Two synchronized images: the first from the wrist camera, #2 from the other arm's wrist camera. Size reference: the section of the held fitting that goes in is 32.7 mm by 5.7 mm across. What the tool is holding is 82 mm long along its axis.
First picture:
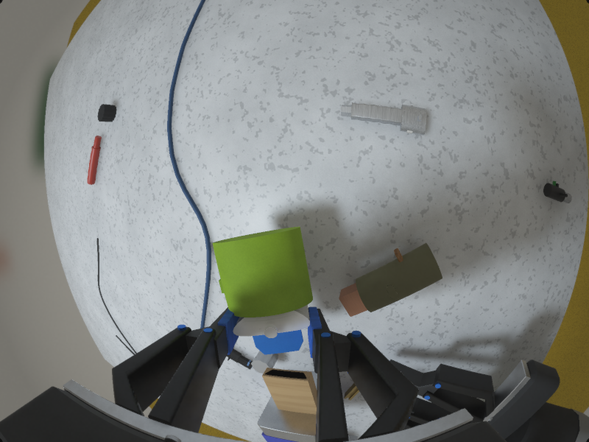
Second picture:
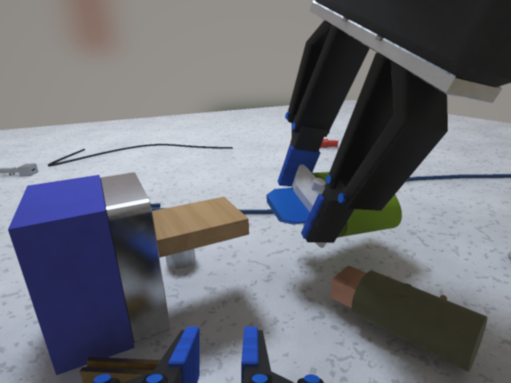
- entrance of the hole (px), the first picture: (286, 374)
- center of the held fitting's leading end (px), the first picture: (281, 351)
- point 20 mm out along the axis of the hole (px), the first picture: (279, 356)
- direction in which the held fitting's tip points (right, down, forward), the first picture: [0.18, 0.98, 0.04]
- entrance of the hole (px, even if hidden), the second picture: (236, 214)
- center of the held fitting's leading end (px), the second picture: (273, 209)
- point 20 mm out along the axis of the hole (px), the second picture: (266, 207)
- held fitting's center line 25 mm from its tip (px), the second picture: (307, 205)
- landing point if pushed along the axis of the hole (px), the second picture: (237, 217)
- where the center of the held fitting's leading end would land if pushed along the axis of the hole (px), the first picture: (289, 373)

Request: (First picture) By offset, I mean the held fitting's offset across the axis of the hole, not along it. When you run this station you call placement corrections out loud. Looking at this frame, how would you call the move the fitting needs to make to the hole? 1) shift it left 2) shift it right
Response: 1

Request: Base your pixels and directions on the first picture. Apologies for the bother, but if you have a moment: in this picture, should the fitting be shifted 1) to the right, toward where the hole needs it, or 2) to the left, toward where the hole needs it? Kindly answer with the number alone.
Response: 2

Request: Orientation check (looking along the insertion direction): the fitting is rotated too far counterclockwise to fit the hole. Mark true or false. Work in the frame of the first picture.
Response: True

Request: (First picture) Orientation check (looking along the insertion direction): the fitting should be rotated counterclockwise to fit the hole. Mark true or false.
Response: False

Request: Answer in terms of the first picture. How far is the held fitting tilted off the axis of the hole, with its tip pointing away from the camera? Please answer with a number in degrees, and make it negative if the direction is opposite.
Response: -6

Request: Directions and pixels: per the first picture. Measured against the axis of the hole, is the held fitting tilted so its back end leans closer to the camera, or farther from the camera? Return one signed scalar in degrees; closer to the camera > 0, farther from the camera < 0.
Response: -6

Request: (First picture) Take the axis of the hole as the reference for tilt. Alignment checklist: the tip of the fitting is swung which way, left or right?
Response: left
